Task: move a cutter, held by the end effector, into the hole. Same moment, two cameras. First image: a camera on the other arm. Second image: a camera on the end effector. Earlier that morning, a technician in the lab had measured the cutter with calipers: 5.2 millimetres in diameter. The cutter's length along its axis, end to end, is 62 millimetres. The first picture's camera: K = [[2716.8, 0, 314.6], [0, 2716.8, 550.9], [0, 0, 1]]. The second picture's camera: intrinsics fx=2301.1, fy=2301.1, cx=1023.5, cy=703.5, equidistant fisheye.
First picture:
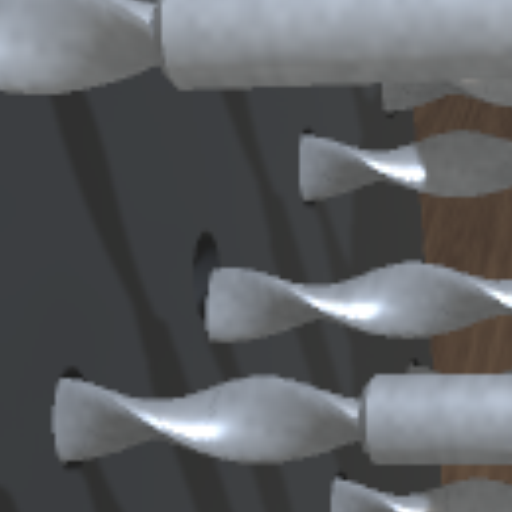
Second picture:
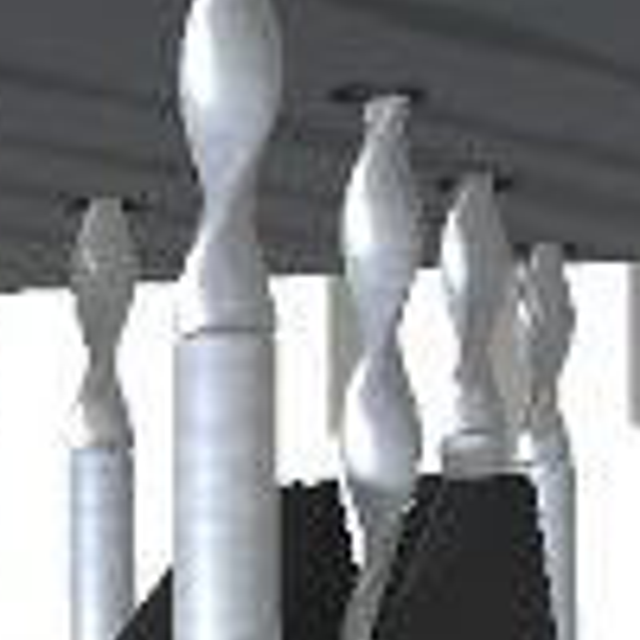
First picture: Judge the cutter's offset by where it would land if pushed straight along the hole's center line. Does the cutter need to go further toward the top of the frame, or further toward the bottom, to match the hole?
Further toward the top
